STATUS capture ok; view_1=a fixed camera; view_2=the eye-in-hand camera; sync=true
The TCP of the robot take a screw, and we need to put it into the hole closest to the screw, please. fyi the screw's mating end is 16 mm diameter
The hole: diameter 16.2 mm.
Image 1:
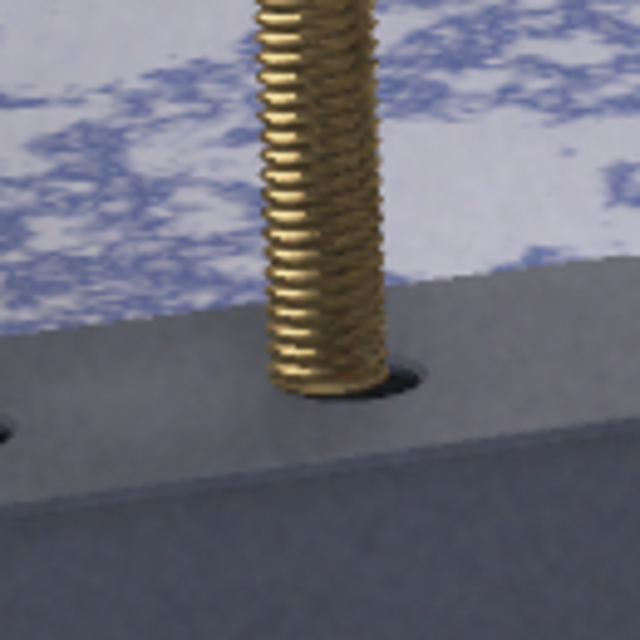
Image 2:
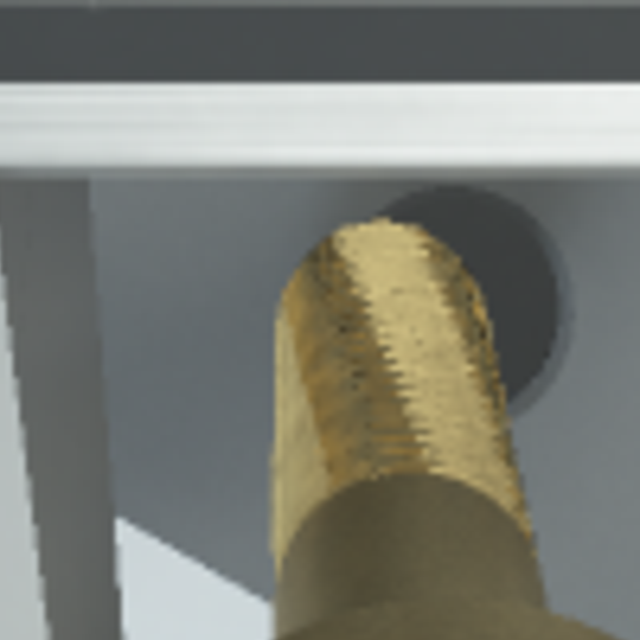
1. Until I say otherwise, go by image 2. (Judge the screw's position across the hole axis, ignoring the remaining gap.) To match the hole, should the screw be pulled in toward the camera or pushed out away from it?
Pulled in
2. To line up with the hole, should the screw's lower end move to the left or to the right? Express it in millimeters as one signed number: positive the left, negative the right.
-5.4
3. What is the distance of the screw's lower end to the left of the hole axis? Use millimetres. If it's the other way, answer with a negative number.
5.4
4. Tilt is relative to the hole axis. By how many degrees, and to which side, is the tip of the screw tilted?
3° to the left
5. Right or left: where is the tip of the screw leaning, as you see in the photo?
left
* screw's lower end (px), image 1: [328, 379]
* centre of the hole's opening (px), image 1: [357, 377]
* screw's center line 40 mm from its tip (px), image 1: [317, 77]
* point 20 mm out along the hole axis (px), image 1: [346, 230]
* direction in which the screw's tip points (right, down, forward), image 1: [0.03, 0.96, 0.26]
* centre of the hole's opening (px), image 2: [453, 315]
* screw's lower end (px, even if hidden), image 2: [380, 328]
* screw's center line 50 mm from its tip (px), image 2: [406, 583]
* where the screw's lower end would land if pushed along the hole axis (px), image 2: [381, 322]
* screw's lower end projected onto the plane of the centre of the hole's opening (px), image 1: [329, 390]
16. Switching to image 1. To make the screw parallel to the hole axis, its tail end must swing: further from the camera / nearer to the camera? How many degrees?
nearer, 2 deg
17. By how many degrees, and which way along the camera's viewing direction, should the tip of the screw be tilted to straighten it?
2° away from the camera
